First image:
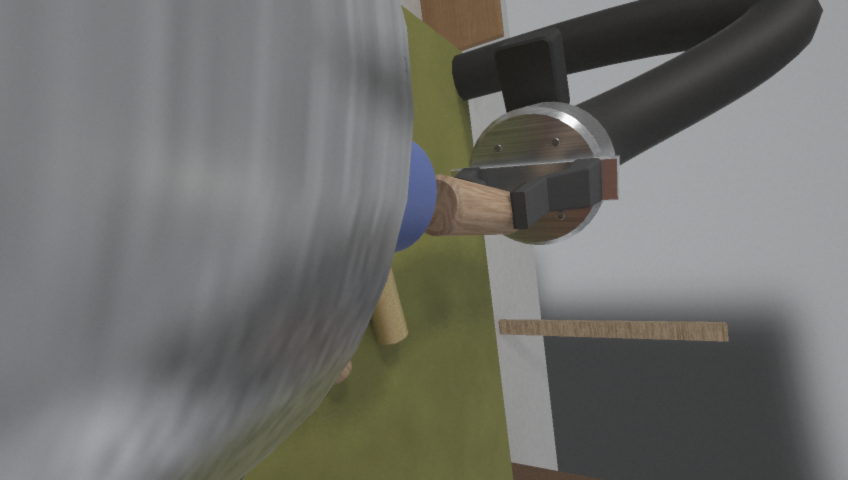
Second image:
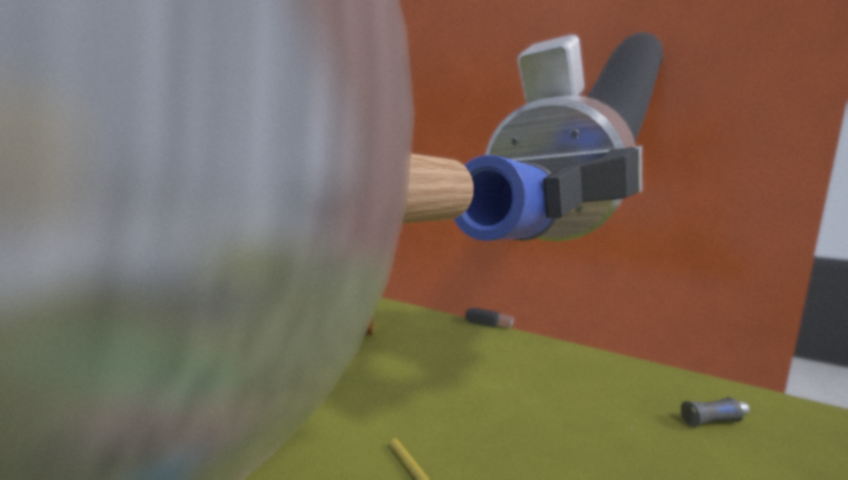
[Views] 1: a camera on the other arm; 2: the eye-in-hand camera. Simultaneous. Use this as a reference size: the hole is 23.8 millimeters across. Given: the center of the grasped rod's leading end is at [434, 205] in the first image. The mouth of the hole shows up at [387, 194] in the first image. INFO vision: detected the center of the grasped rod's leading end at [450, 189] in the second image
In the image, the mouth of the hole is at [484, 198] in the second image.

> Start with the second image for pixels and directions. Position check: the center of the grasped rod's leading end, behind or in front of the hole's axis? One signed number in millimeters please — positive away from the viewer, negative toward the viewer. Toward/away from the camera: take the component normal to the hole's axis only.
+2.2

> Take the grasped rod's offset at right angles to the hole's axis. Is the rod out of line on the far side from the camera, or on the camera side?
On the far side from the camera, 2.2 mm.

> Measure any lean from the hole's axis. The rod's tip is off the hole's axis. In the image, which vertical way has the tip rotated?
Up

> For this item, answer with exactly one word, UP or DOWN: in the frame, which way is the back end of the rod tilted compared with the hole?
DOWN
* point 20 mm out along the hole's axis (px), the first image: [423, 199]
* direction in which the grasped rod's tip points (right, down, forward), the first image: [-0.50, 0.02, -0.86]
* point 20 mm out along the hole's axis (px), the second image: [459, 195]
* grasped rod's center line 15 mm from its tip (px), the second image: [426, 189]
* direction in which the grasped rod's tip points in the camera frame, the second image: [0.59, -0.09, 0.81]
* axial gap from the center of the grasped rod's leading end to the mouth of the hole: 23.8 mm
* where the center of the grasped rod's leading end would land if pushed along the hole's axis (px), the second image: [480, 193]
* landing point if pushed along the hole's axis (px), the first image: [393, 200]
